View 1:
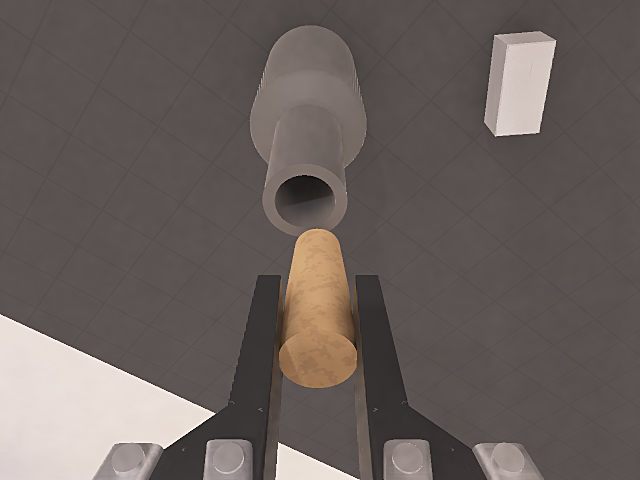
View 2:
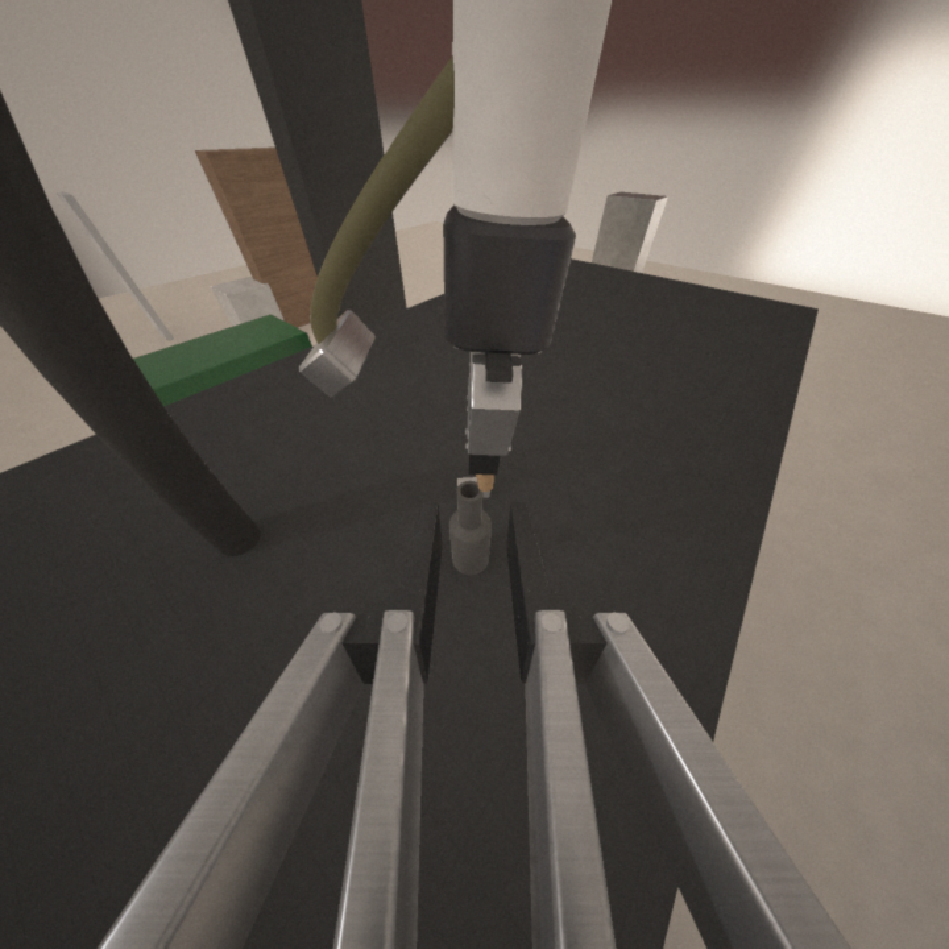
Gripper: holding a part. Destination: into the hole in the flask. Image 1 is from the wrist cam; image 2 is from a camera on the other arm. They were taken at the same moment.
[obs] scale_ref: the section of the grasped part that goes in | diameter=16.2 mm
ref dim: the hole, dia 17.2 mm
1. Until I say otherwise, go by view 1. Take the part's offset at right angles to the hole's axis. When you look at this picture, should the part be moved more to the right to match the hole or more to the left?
left

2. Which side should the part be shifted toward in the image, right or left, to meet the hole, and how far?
Left, 3.9 mm

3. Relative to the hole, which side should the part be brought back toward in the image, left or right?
Left

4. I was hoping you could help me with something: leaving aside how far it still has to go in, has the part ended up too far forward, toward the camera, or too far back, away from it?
back

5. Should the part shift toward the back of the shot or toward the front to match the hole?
Toward the front

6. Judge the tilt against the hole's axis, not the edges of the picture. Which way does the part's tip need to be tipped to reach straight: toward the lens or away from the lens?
Toward the lens, by 4°.
